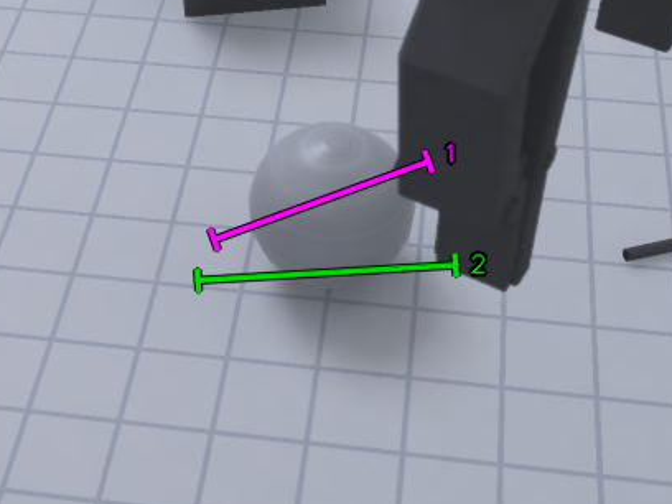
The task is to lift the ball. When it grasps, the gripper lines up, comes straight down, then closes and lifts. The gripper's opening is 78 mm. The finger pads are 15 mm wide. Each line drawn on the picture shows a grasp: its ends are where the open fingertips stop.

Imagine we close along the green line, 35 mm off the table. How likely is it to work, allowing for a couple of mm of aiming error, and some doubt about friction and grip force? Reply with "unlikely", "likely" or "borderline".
unlikely
